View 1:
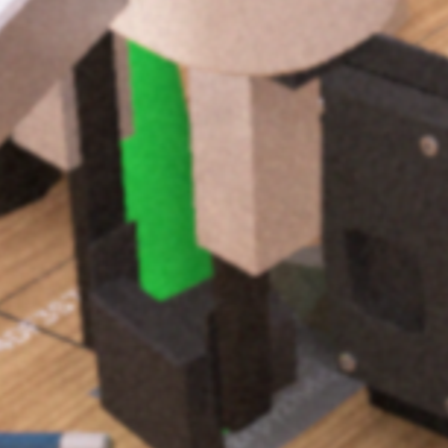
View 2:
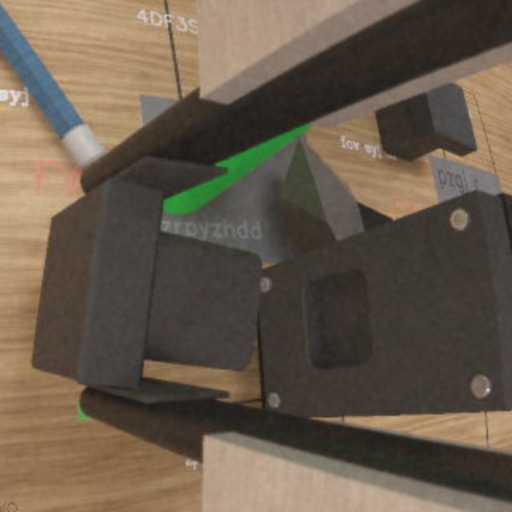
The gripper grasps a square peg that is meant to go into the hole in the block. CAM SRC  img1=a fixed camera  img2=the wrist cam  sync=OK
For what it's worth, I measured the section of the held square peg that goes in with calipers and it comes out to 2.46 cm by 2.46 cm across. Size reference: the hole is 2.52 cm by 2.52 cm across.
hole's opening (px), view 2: (335,320)
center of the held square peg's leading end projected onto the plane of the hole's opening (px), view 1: (380,249)
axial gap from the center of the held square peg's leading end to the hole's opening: 42.4 mm

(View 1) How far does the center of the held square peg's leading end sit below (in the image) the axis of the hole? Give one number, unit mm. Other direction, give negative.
-7.5

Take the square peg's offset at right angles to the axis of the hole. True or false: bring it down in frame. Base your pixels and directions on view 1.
True
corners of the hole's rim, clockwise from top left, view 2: (301,284), (362,264), (373,363), (308,370)
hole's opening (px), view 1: (384,283)

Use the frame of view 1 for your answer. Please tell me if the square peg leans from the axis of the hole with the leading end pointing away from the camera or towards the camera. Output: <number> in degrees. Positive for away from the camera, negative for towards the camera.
-6

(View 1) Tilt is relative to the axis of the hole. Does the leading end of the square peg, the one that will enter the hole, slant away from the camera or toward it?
toward

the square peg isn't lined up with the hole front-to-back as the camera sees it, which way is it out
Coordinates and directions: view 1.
forward, toward the camera

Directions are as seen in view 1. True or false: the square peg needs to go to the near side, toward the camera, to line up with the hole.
False

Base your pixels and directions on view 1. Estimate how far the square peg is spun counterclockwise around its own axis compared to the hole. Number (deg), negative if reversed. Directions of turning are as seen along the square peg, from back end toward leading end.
-8
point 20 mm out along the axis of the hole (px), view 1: (330,318)
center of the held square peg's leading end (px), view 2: (225,312)
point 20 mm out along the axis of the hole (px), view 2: (278,320)
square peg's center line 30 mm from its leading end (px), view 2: (94,289)
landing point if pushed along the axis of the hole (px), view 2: (360,315)

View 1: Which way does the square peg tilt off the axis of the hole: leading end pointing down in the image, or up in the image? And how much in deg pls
down, 5°
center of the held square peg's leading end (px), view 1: (263,325)
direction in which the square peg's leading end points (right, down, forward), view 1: [0.70, -0.47, 0.54]
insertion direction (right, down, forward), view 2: [0.92, 0.00, 0.40]
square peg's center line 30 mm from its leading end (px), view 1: (161,376)

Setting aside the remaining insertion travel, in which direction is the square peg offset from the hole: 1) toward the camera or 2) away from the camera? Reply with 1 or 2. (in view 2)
1

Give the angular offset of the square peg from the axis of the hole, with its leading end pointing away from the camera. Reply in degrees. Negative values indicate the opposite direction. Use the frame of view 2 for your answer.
-1
